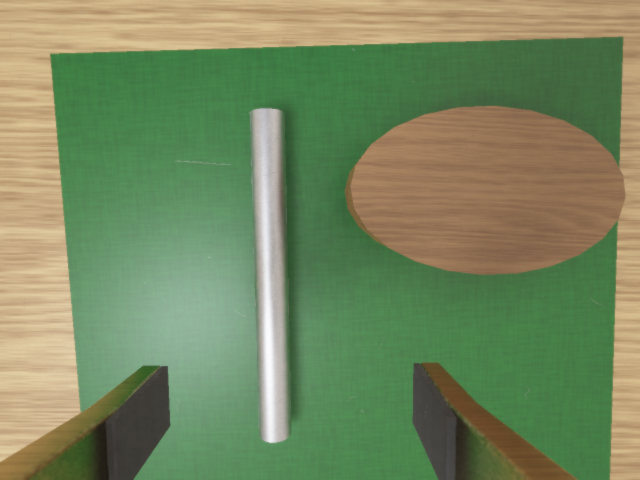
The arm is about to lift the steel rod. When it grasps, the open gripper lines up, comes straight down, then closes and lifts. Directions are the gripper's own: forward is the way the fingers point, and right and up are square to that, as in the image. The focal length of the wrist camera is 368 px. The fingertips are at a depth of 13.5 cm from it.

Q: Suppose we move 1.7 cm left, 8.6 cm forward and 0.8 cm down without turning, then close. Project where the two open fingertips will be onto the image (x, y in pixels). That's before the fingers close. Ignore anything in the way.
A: [199, 337] and [347, 336]

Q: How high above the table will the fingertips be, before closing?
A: 0.5 cm

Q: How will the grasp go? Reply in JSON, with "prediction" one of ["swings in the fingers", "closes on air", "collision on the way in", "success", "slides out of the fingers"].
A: {"prediction": "success"}

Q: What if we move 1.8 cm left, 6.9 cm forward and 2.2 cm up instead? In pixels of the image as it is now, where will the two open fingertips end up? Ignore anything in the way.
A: [185, 294] and [348, 293]

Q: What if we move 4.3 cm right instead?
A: [286, 394] and [528, 391]

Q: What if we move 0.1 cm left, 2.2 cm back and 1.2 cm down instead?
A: [140, 469] and [428, 466]

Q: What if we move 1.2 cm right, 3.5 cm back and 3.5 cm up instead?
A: [157, 331] and [494, 328]
